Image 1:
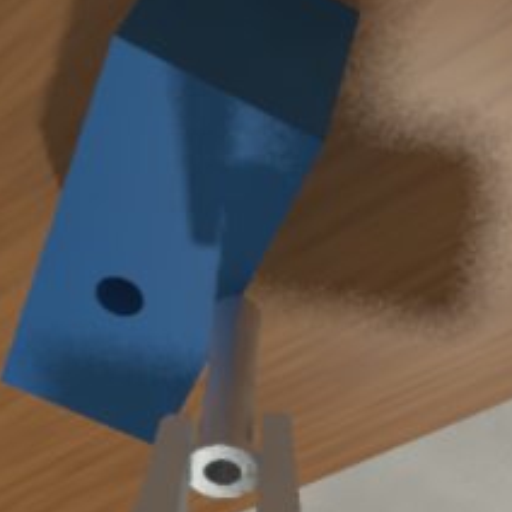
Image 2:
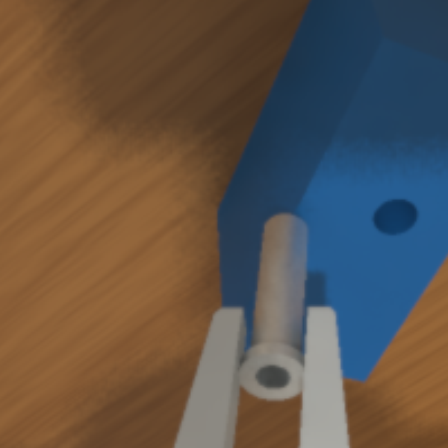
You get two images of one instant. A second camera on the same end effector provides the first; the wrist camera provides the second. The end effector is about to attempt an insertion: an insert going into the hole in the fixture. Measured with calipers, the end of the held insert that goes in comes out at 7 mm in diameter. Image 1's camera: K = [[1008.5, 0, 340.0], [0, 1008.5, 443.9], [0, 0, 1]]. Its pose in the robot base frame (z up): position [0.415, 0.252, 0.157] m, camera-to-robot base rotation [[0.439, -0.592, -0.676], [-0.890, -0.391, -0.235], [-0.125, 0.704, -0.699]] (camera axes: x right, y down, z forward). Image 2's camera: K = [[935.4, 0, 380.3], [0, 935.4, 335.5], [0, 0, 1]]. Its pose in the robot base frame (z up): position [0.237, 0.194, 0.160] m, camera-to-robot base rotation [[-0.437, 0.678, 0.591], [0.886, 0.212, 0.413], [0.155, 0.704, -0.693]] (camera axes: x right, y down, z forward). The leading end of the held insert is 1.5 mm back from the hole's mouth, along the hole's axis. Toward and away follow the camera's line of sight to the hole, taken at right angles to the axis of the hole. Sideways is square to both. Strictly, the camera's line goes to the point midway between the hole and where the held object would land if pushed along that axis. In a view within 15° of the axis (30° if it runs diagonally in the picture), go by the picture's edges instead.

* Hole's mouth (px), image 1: (119,296)
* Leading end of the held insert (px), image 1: (237,315)
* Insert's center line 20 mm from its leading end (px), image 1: (228,409)
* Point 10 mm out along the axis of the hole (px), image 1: (99,339)
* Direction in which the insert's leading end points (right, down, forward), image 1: [-0.02, -0.71, 0.70]
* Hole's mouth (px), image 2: (395,217)
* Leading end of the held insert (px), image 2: (286,231)
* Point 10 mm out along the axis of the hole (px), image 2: (406,256)
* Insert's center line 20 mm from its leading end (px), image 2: (278,319)
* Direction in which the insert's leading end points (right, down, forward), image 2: [-0.02, -0.71, 0.70]
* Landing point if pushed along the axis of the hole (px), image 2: (285,225)
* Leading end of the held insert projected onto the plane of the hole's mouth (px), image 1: (239,308)
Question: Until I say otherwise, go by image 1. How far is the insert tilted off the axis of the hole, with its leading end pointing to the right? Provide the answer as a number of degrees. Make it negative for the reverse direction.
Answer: -7
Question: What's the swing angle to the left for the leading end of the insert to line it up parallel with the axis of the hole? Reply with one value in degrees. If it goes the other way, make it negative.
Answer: -7
